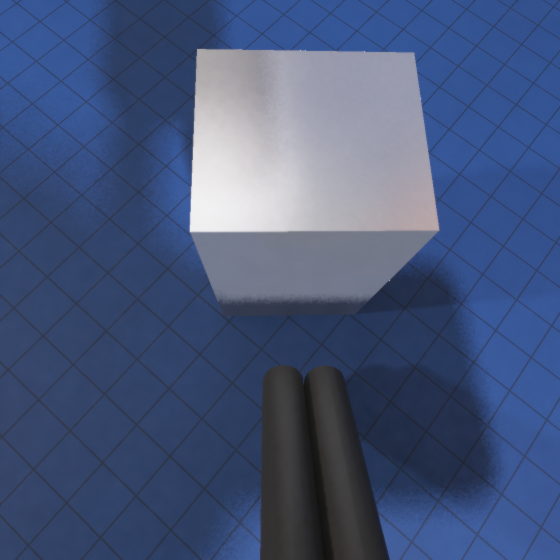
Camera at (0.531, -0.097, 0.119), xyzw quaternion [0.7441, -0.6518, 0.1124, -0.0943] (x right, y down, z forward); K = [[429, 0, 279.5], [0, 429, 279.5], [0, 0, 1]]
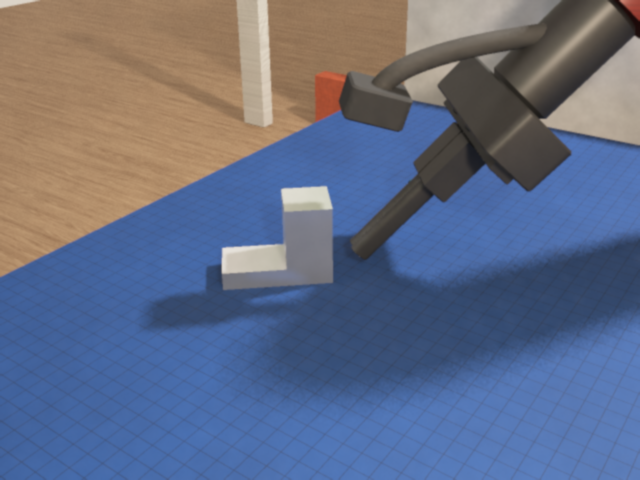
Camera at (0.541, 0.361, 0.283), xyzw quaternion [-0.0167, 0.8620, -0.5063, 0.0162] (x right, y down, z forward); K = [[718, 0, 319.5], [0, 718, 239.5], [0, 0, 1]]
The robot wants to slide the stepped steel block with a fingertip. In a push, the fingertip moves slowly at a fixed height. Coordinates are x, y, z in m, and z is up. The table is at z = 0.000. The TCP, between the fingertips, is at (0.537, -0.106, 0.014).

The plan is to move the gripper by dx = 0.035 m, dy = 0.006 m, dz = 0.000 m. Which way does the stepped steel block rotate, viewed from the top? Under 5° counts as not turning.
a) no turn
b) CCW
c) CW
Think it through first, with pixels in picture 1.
The push goes from (302, 390) to (293, 250).
In picture 1, it goes mostly up.
The center of mass is at (293, 189). Projected to the push's height, it's at (290, 208).
The push's line passes through the center of mass.
Pushing up, through the center of mass, slides it with almost no turn.
Answer: a

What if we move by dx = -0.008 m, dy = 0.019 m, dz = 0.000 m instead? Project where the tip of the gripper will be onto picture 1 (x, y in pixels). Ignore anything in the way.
(217, 413)

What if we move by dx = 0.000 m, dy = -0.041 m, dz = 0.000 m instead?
(473, 413)
